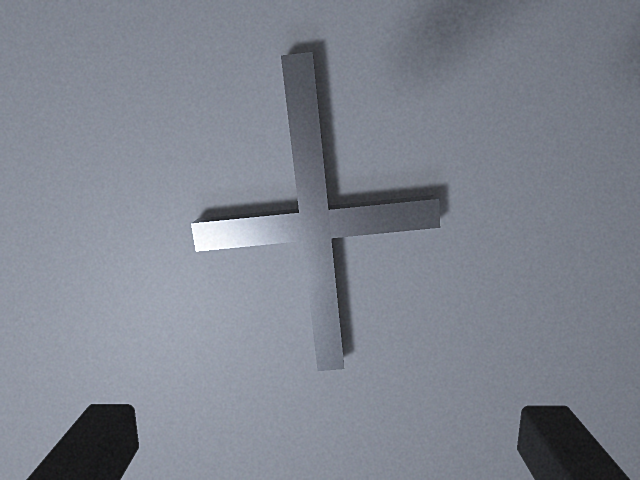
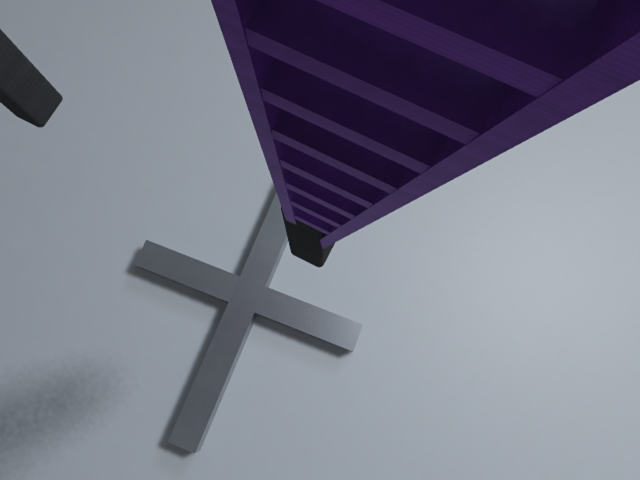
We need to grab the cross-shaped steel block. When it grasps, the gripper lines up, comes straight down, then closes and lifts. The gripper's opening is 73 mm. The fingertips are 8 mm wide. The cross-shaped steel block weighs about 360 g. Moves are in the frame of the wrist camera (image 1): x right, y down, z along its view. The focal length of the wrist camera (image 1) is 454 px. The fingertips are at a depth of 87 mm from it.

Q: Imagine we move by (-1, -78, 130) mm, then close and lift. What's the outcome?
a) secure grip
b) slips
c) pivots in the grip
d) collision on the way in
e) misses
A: a
